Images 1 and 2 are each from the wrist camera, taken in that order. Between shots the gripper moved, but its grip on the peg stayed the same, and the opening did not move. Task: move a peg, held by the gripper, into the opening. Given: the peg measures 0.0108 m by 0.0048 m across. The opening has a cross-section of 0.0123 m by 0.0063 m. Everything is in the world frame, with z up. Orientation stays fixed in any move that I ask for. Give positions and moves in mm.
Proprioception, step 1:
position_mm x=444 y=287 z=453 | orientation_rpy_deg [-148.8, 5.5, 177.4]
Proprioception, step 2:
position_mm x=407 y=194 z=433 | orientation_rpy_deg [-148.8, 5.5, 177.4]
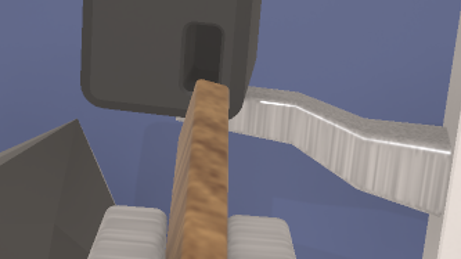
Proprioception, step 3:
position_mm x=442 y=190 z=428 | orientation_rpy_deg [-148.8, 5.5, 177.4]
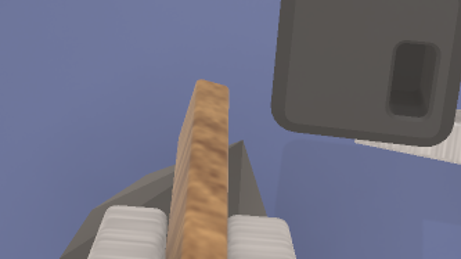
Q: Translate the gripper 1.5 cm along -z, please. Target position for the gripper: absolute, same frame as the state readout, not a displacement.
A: x=442 y=190 z=413
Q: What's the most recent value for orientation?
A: [-148.8, 5.5, 177.4]
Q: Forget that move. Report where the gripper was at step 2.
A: x=407 y=194 z=433
